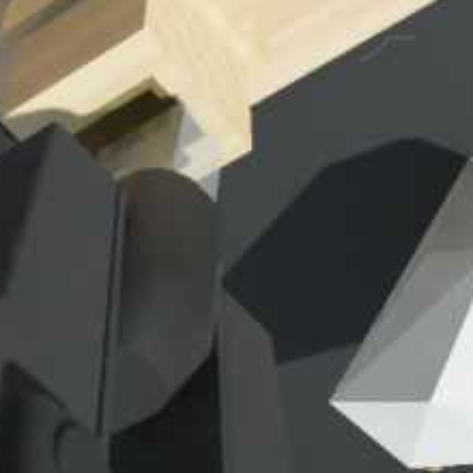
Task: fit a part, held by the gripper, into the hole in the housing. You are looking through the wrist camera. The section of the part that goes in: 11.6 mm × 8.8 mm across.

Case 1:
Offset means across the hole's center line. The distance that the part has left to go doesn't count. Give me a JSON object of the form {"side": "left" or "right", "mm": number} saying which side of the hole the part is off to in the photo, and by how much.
{"side": "right", "mm": 3.9}
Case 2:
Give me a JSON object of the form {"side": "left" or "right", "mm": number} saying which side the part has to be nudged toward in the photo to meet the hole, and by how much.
{"side": "left", "mm": 3.9}
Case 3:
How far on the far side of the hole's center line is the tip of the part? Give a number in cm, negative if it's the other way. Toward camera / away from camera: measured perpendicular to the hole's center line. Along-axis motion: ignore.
-0.04
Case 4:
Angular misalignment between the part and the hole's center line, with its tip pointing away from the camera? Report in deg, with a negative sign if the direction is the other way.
6
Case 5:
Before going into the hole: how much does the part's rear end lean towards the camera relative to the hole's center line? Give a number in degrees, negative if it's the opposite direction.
6
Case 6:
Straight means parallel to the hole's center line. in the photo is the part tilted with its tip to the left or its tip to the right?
right
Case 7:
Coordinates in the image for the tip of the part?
(161, 146)
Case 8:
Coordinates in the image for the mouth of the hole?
(126, 134)
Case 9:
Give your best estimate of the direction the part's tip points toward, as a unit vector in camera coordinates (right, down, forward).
[0.10, -0.42, 0.90]
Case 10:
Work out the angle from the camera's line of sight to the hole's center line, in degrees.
38
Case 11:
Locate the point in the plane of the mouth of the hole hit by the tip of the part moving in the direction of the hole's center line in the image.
(162, 135)
